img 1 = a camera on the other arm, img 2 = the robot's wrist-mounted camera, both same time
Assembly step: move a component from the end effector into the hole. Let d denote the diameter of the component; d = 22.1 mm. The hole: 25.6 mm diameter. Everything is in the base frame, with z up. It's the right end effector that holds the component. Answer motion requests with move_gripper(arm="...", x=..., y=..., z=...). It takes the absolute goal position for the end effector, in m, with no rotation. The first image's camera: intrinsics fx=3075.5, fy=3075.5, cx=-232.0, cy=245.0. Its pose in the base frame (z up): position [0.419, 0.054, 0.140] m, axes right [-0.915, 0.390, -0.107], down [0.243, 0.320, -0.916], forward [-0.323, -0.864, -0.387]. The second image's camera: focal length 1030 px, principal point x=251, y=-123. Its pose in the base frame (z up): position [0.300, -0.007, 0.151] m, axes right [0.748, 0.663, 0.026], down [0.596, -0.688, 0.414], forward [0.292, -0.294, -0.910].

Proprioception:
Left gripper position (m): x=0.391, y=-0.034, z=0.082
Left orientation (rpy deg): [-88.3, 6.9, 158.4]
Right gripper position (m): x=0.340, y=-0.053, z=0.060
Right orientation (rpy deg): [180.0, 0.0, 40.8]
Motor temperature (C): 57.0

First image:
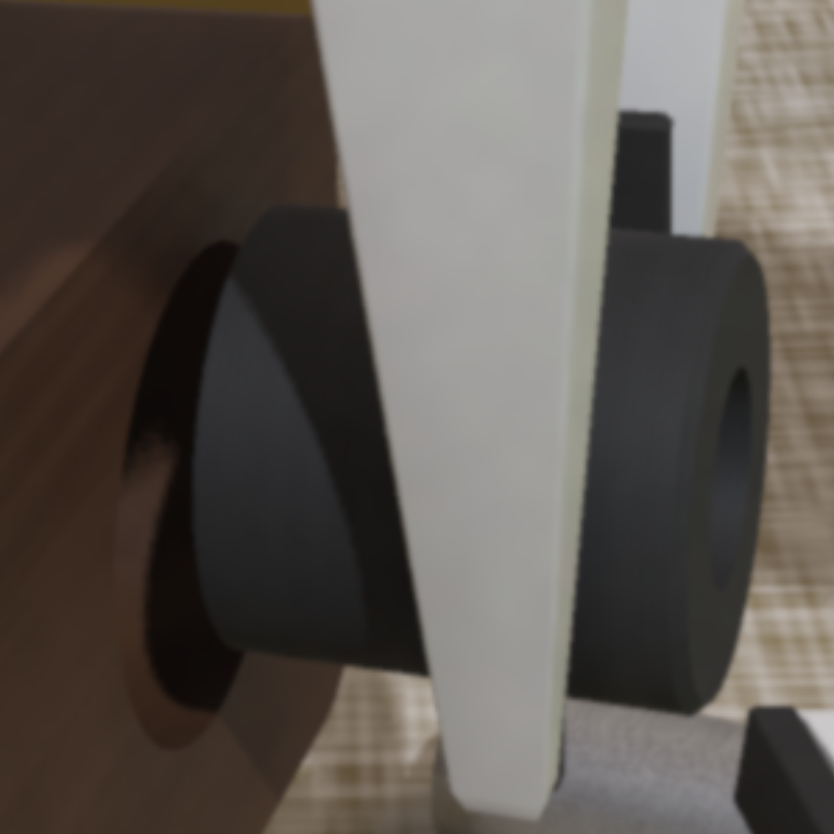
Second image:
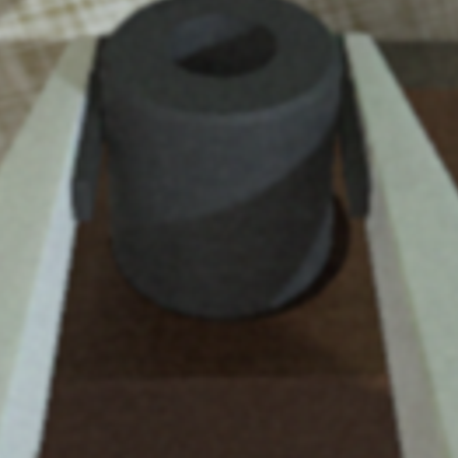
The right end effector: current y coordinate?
-0.053 m
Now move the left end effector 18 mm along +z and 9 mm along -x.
move_gripper(arm="left", x=0.382, y=-0.034, z=0.100)
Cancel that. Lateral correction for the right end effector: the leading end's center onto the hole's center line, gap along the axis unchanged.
move_gripper(arm="right", x=0.341, y=-0.052, z=0.056)
